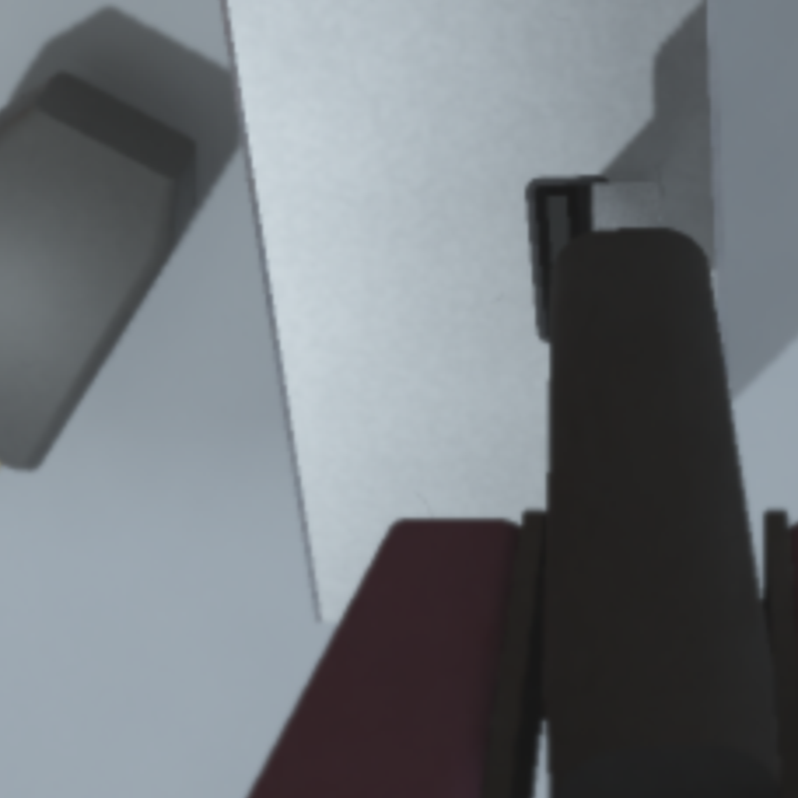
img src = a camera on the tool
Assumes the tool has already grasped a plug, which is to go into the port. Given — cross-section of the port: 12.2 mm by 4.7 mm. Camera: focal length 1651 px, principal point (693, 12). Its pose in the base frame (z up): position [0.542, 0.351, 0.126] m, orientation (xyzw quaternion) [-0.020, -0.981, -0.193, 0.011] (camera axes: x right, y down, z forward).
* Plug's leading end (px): (625, 257)
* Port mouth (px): (573, 261)
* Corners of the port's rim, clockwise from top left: (533, 185), (602, 182), (611, 333), (545, 336)
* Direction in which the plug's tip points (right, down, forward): [-0.07, -0.36, 0.93]

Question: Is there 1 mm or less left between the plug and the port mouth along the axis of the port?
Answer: Yes
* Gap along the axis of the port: 0.3 mm
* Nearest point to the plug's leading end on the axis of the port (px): (573, 263)
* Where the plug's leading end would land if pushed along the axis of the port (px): (625, 255)

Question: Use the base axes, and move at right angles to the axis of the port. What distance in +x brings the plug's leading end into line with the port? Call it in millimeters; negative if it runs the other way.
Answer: +3.7

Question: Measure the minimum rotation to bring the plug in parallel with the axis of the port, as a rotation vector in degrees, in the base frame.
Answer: [-1, 2, 0]

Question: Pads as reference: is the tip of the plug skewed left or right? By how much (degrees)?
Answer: Left, 4°

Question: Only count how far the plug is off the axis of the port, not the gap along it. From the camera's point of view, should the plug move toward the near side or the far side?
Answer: Toward the far side.

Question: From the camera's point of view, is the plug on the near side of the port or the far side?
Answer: The near side.

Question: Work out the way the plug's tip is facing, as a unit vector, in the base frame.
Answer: [0.04, 0.01, -1.00]
